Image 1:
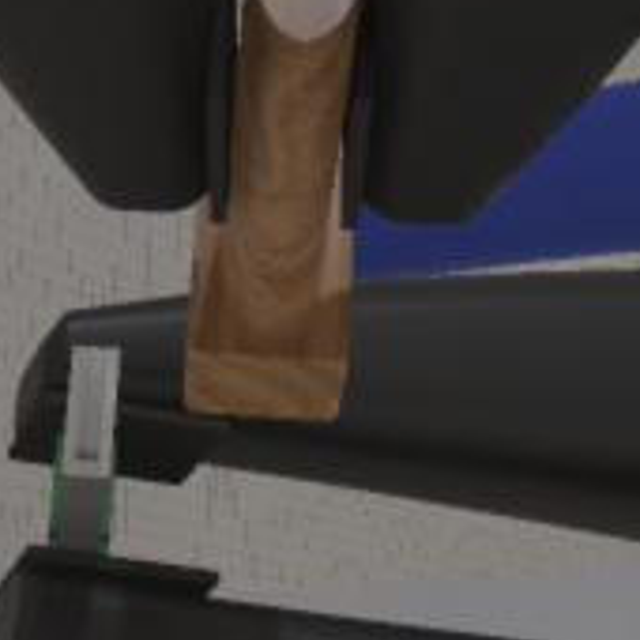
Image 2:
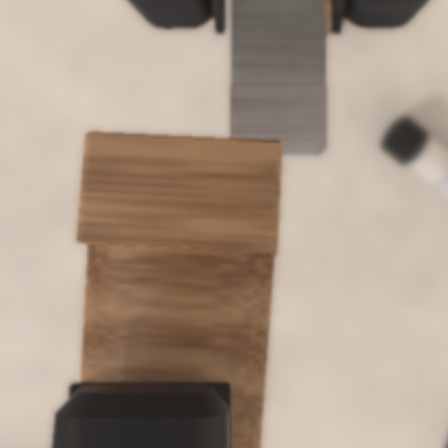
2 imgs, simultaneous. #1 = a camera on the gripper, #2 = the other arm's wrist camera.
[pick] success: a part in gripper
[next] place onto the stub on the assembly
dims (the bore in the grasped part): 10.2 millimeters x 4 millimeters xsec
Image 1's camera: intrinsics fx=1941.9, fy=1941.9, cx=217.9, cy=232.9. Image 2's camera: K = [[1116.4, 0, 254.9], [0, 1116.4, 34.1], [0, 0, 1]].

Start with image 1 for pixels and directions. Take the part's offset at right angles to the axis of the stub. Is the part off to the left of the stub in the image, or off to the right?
It's off to the right.
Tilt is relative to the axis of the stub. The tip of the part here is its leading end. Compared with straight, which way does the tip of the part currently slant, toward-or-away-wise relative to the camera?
Toward the camera
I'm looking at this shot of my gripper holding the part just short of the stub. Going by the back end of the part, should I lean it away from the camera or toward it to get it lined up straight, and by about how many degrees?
Toward the camera, 2.4°
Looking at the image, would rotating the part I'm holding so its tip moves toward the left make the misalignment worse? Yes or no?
No
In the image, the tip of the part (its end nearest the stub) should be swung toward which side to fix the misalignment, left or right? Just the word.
left
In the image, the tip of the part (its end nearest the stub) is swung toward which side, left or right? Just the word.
right
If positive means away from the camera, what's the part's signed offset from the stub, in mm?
+9.1 mm
